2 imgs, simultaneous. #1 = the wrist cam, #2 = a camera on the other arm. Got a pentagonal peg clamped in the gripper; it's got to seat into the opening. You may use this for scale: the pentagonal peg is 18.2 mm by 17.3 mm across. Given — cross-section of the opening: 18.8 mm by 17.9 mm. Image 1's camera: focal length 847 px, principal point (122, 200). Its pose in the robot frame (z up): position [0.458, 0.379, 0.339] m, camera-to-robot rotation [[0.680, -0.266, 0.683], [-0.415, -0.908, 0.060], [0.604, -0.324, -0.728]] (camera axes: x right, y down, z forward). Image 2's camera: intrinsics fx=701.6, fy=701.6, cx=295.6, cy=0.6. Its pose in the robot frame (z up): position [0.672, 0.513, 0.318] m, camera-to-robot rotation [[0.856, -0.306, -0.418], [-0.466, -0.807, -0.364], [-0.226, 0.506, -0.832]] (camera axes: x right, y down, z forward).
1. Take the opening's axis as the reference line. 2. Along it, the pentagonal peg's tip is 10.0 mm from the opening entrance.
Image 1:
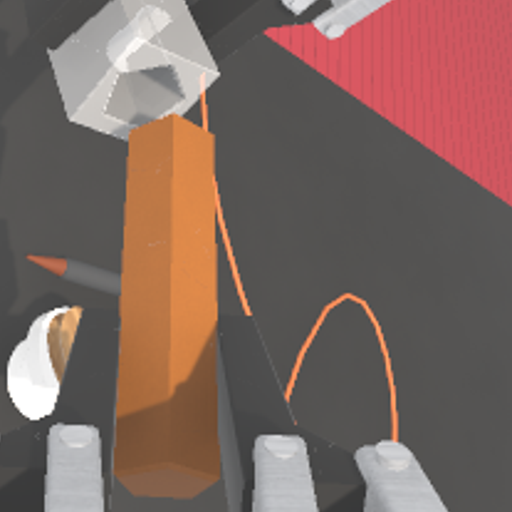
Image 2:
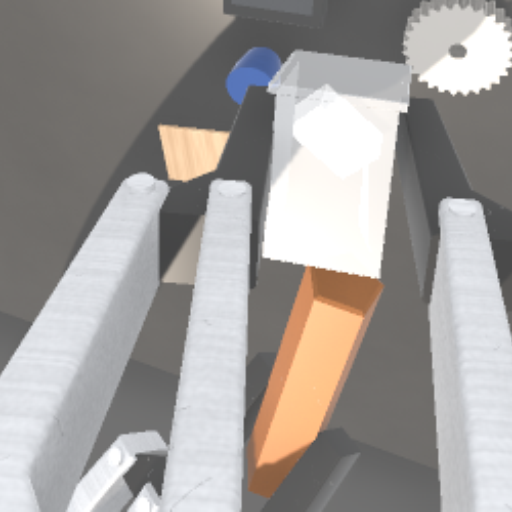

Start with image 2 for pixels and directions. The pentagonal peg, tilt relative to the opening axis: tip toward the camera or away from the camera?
toward

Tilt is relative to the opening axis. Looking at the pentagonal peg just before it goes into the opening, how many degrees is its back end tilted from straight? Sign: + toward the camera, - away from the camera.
-14°

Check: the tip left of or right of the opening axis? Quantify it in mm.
right, 4.8 mm

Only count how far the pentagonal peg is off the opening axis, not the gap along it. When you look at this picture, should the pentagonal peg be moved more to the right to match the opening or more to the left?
left

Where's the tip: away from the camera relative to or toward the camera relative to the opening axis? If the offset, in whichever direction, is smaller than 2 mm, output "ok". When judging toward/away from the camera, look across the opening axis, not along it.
ok

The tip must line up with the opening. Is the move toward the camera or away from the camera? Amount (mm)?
toward, 0.7 mm

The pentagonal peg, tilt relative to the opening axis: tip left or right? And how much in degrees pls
right, 10°

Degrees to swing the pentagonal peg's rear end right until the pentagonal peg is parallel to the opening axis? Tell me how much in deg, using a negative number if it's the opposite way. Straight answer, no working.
10

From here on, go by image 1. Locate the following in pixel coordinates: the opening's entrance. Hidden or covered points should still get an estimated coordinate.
(145, 98)

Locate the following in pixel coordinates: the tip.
(170, 138)

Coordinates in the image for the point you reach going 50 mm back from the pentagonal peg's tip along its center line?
(167, 347)

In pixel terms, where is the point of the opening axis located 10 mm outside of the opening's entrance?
(157, 129)

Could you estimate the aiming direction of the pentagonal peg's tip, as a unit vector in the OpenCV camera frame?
[0.05, -0.82, 0.58]

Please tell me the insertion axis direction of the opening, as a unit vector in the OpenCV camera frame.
[-0.25, -0.75, 0.62]

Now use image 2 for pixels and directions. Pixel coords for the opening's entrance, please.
(328, 238)

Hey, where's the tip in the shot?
(345, 279)

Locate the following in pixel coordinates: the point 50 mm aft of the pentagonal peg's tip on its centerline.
(295, 414)

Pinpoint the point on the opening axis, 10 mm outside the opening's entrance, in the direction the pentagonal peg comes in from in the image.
(324, 278)

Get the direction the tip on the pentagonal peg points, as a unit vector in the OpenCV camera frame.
[0.23, -0.87, -0.44]

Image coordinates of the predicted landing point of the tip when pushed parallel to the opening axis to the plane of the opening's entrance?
(349, 239)

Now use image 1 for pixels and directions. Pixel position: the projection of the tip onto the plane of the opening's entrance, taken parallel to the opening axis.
(158, 107)
